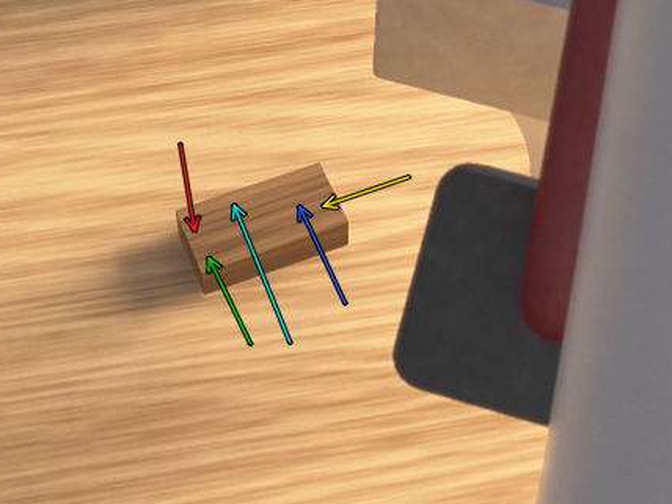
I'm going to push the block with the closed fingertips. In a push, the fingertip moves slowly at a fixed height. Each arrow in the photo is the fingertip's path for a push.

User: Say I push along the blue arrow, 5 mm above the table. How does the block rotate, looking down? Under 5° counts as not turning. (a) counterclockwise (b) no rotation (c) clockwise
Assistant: a
